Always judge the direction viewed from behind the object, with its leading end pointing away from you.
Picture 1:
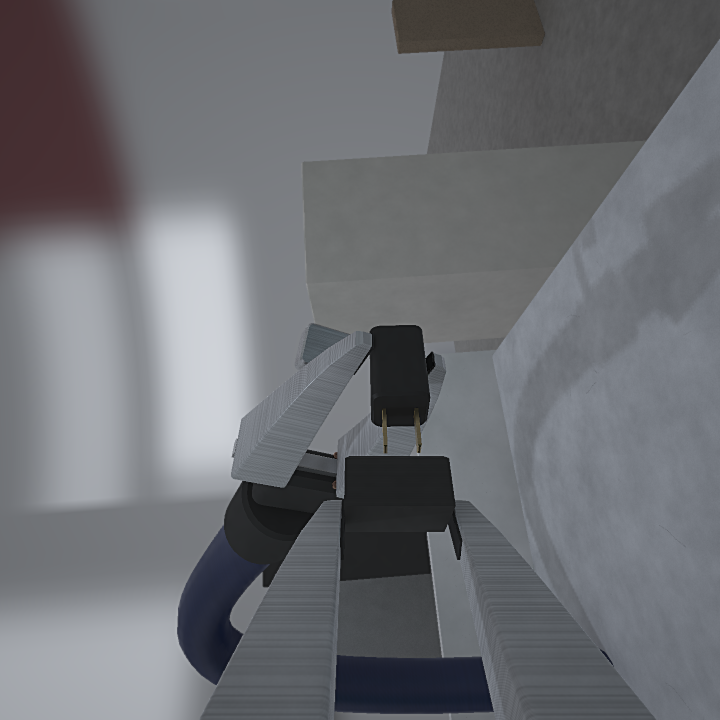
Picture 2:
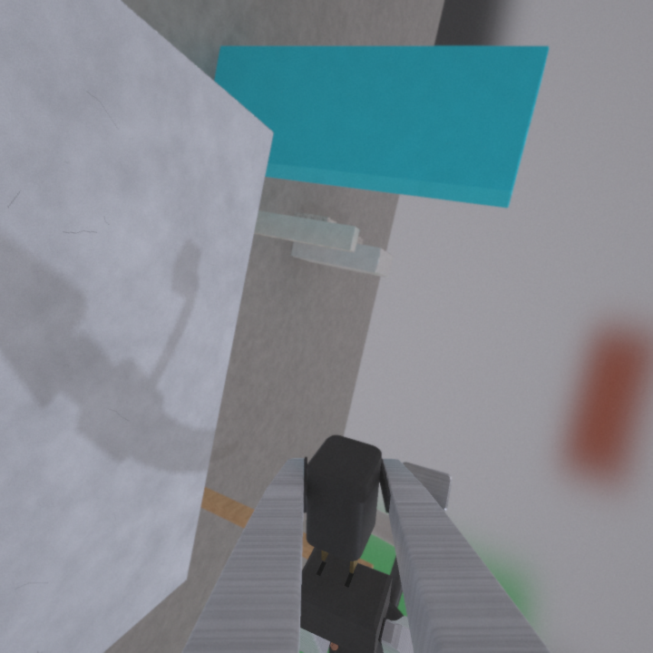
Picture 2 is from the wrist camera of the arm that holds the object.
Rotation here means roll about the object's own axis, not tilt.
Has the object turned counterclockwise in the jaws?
no

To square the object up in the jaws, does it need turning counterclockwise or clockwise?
counterclockwise

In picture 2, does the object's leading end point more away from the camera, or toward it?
away
